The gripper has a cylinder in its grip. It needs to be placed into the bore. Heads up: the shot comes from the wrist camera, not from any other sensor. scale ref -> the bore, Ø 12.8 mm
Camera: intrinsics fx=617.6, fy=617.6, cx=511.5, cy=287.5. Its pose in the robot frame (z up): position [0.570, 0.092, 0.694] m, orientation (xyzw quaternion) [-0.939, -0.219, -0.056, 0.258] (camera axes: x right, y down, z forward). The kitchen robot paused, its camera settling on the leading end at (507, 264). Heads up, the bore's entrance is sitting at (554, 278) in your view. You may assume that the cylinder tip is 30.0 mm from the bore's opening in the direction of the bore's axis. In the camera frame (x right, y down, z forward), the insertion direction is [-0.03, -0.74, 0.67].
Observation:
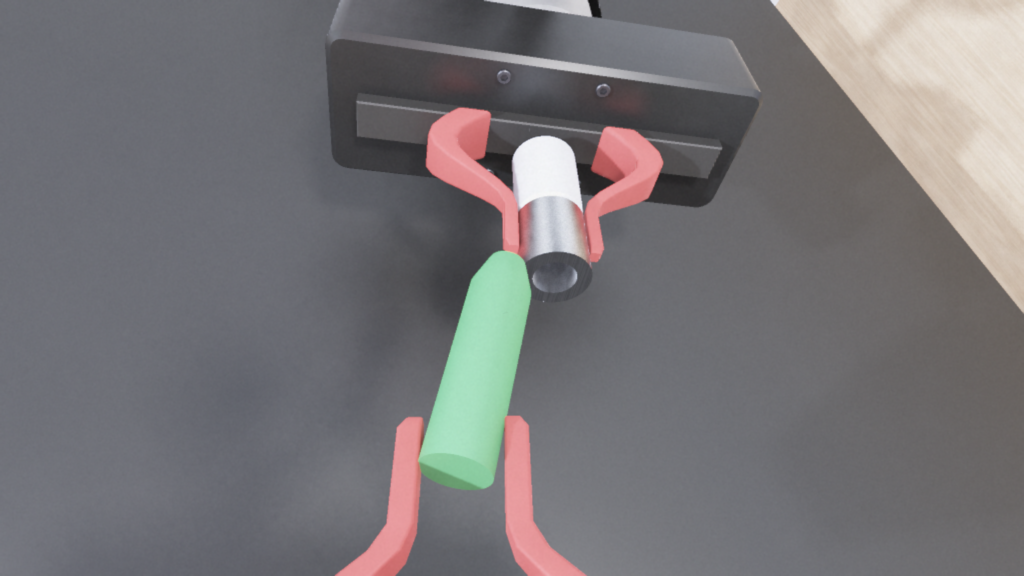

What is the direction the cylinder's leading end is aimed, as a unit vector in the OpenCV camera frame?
[0.17, -0.73, 0.66]

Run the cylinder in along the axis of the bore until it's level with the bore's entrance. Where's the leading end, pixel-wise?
(504, 175)

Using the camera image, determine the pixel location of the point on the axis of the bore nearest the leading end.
(563, 364)

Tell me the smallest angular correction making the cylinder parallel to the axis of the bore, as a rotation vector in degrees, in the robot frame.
[-3, 2, 11]

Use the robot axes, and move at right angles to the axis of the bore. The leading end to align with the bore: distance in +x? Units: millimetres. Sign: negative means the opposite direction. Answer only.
+23

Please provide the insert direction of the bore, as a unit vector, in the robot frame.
[-0.36, 0.90, -0.24]

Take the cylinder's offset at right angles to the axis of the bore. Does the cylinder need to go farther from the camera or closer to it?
Farther from the camera, by 38 mm.

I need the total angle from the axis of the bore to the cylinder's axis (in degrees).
11 degrees
